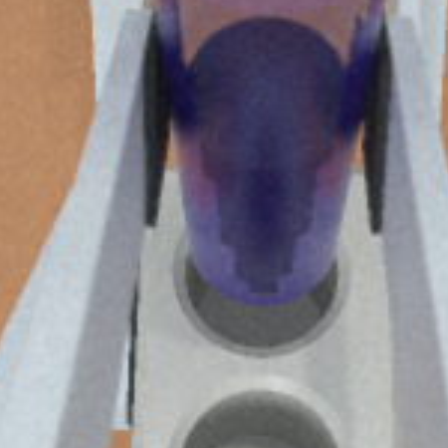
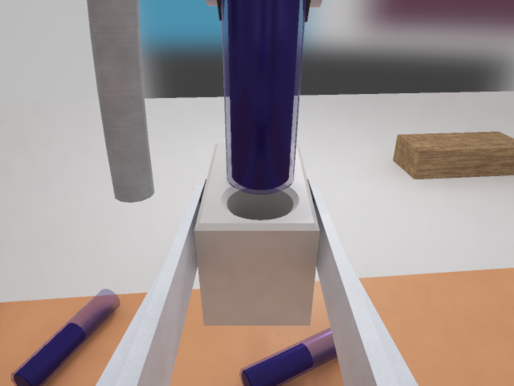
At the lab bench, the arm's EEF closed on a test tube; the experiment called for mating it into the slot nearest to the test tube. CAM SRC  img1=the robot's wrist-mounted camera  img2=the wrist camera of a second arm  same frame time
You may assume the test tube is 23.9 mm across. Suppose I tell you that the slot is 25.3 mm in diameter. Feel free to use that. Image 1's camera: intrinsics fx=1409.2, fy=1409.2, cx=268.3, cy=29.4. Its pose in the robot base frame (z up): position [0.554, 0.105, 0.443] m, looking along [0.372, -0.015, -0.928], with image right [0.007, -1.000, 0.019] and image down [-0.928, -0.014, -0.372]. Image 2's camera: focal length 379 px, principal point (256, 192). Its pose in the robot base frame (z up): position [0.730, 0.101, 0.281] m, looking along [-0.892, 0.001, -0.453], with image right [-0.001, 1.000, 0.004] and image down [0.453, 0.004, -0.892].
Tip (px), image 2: (260, 179)
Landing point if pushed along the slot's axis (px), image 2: (260, 202)
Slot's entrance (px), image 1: (261, 268)
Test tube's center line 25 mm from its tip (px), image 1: (264, 181)
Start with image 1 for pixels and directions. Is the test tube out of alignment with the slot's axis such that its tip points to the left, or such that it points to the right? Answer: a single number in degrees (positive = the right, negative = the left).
1
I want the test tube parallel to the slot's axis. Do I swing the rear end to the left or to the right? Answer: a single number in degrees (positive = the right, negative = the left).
1
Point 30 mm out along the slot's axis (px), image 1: (265, 211)
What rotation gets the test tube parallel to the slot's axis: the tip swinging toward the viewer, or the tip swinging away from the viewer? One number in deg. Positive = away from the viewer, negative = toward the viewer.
0
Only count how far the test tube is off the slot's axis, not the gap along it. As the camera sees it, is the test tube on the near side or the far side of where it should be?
the far side
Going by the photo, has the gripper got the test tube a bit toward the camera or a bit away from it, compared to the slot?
A bit away from the camera, 2.9 mm.
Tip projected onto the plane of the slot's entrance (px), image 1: (261, 250)
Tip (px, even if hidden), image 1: (263, 233)
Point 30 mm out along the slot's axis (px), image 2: (260, 121)
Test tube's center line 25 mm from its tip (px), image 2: (261, 111)
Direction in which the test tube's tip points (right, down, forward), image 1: [-0.01, 0.43, 0.90]
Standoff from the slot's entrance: 9.6 mm
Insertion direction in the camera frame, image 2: [0.00, 0.86, 0.50]
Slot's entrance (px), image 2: (260, 198)
